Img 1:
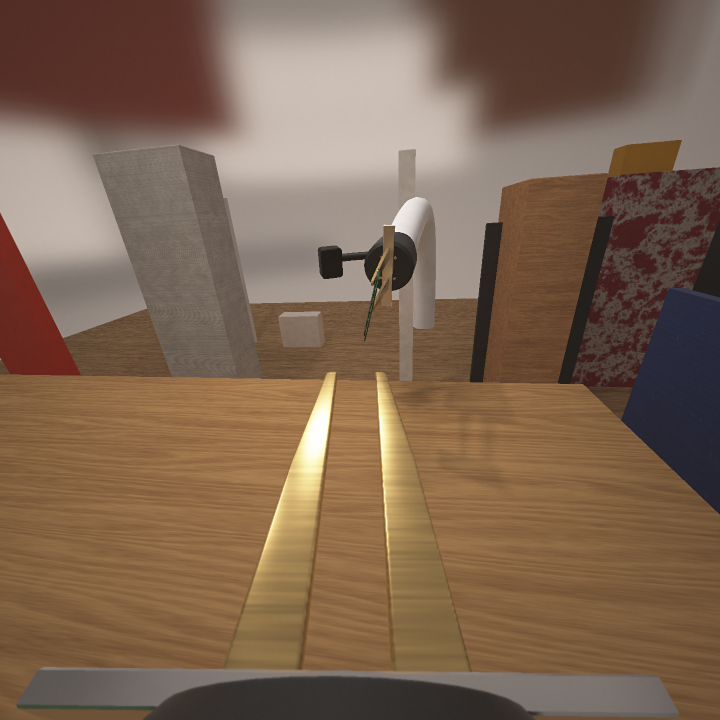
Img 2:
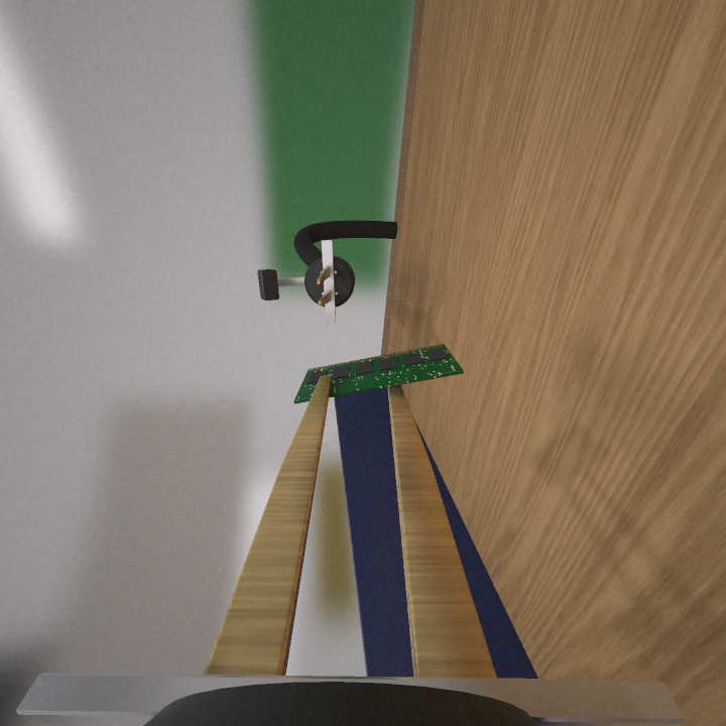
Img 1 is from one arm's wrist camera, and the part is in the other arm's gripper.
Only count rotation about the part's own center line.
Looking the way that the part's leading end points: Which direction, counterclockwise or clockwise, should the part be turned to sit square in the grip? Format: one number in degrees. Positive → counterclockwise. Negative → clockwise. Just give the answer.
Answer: -11.6
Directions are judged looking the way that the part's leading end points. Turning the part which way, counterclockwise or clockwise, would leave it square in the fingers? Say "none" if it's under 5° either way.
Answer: clockwise
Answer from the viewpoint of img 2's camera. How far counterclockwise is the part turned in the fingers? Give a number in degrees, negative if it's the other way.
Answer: 11.6
